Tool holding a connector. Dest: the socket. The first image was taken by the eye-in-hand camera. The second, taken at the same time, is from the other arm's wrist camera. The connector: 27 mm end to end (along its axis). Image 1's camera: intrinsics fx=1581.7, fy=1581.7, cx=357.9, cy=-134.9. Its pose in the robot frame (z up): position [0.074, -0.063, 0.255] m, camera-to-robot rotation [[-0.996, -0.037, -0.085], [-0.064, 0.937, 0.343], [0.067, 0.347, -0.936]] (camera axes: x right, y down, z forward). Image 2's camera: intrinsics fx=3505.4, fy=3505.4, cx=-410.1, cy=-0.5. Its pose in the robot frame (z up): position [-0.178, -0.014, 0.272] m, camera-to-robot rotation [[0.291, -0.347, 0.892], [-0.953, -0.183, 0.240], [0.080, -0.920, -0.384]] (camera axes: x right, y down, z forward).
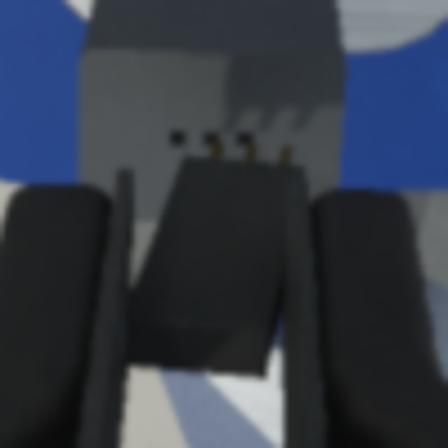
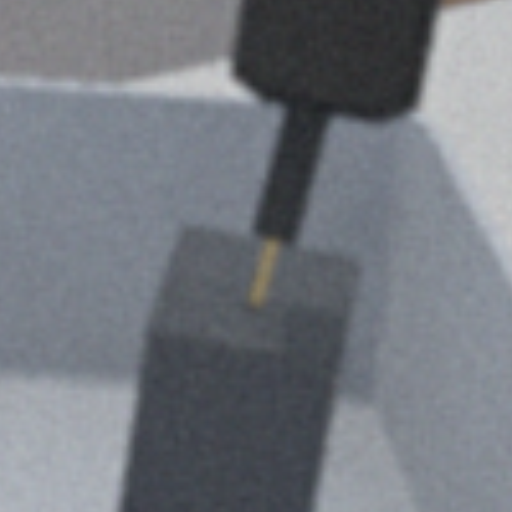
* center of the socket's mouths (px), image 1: (211, 139)
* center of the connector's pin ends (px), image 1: (253, 147)
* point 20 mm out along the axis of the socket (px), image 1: (204, 299)
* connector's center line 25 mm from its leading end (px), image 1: (200, 329)
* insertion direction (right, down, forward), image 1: [-0.07, -0.35, 0.94]
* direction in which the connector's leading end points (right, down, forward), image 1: [0.06, -0.26, 0.96]
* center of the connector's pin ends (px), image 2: (259, 291)
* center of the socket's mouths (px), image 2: (256, 291)
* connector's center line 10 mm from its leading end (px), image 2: (292, 172)
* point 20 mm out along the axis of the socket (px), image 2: (297, 59)
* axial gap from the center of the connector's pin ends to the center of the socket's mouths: 2 mm
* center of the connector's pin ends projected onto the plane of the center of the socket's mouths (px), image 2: (256, 309)
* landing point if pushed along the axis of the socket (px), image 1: (253, 136)
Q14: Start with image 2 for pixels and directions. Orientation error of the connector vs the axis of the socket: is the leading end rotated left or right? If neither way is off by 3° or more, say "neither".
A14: left
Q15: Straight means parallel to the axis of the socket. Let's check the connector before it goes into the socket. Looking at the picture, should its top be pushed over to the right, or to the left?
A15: Left
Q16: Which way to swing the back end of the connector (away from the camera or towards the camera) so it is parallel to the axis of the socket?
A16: towards
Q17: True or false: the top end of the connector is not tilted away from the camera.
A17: False
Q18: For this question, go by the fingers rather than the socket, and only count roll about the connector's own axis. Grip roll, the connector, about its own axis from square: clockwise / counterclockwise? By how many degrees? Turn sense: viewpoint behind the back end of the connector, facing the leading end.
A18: 0°
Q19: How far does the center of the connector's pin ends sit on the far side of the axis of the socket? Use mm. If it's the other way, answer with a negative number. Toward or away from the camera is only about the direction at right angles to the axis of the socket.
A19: -3
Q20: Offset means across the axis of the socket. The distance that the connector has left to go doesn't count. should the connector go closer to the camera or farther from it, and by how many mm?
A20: farther from the camera, 3 mm
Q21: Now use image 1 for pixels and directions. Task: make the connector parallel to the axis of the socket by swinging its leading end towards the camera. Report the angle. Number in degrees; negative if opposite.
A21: 5
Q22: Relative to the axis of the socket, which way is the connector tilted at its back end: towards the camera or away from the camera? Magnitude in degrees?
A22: towards, 5°
